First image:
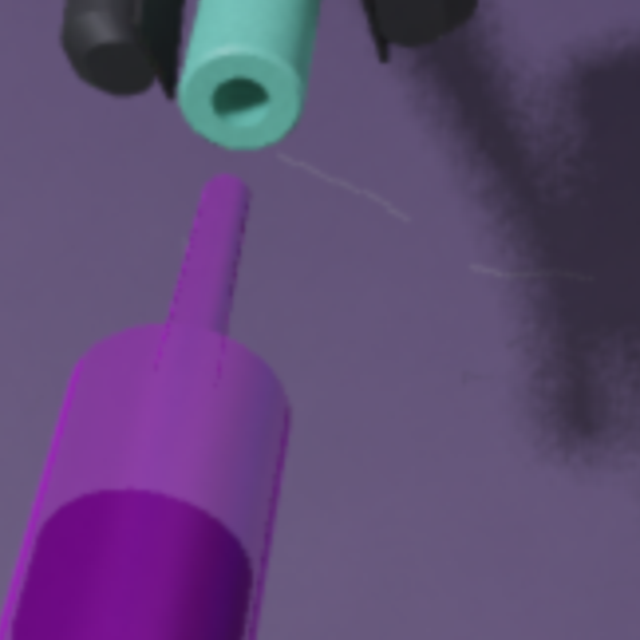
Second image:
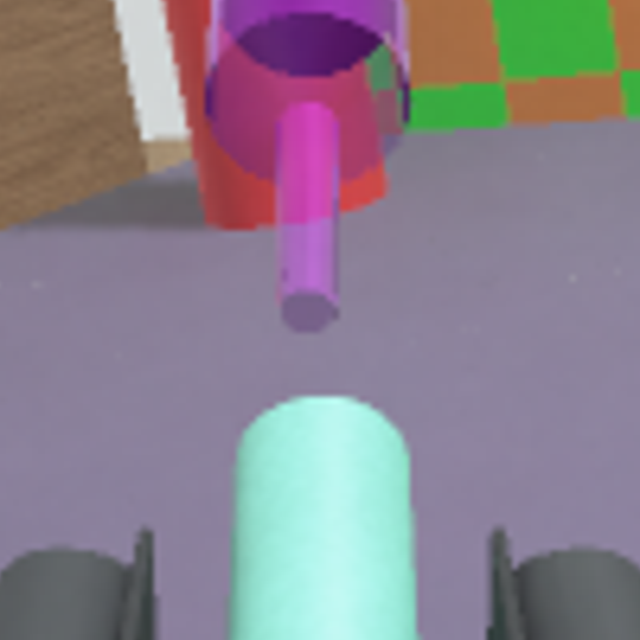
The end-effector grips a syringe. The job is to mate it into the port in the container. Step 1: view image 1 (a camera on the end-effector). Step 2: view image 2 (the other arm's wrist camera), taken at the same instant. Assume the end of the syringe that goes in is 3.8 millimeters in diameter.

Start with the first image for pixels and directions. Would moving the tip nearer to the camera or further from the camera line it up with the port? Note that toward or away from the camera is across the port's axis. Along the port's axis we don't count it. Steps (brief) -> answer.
The first image: tip at (226, 193), port at (240, 102)
The second image: tip at (308, 311), port at (322, 460)
Let g be the gap along the axis, d the offset away from the first image's camera, and s the offset to the right in the first image
s ≈ 0.3 mm
In the first image it looks 5.9 mm out along the axis: 0.59 g + 0.81 d = 5.9
In the second image it looks 8.2 mm out along the axis: 0.63 g - 0.71 d - 0.31 s = 8.2
Solving: g = 11.7 mm, d = -1.3 mm
Final answer: Further
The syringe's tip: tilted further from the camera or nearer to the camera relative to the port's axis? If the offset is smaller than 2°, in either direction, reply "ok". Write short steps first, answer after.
Tip at (226, 193)
30 mm back along its center line: (153, 517)
If it were straight, that would be at (159, 536)
The difference has a component of 16.4 px nearer to the camera
At about 11.91 px/mm, that's 16.4 / 11.91 = 1.4 mm
Its tail end leans asin(1.4 / 30) = 3° that way, so its tip points further from the camera
Final answer: Further
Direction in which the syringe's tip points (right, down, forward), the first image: [0.21, -0.70, 0.68]
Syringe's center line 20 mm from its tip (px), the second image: (308, 114)
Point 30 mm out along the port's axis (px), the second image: (321, 156)
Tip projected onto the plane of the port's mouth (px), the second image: (306, 445)
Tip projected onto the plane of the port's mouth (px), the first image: (247, 88)
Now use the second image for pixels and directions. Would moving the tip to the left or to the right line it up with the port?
Right
